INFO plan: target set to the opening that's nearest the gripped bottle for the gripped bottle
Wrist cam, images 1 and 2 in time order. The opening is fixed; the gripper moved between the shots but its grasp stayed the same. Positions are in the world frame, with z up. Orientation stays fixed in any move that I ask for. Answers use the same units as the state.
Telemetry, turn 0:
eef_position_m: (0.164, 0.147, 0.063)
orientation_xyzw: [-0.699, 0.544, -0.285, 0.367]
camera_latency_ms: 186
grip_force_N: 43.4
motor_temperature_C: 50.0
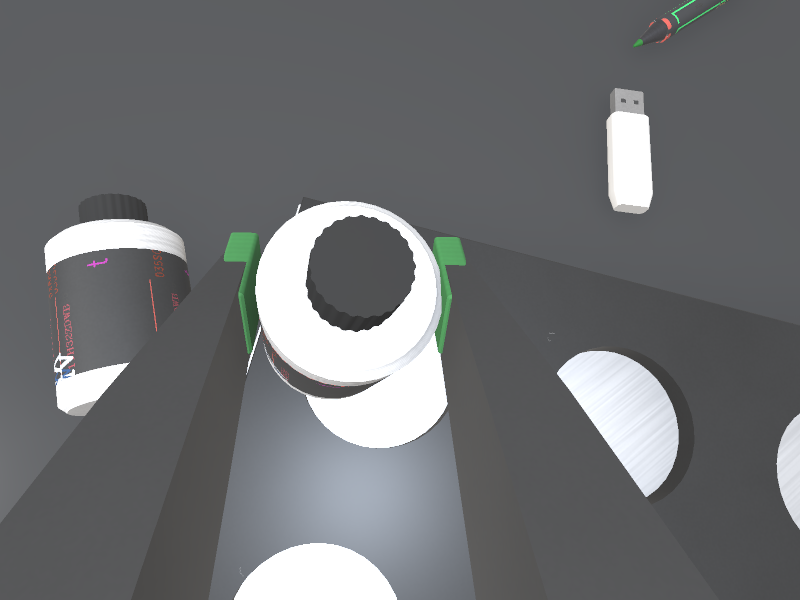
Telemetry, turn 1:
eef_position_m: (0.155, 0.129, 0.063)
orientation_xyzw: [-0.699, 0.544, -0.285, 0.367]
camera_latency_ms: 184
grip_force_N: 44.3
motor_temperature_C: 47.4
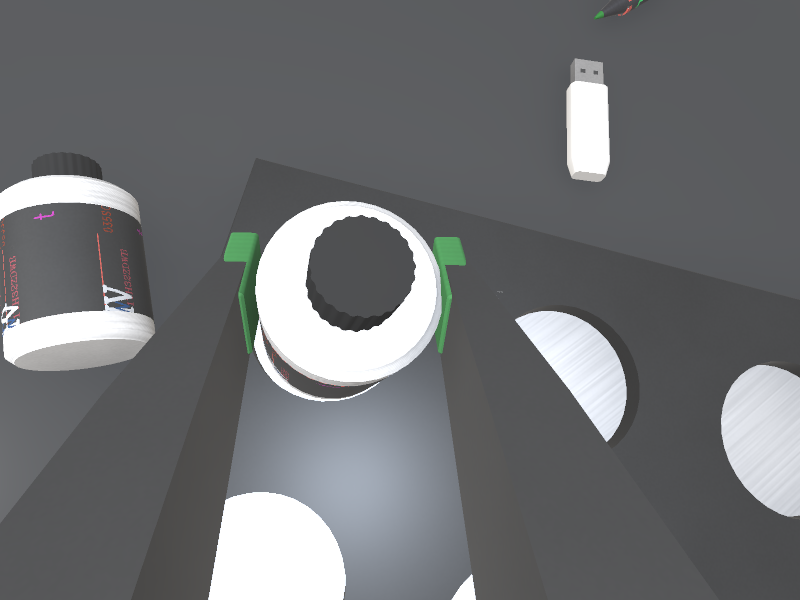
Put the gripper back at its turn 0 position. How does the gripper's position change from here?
(0.009, 0.018, 0.000)
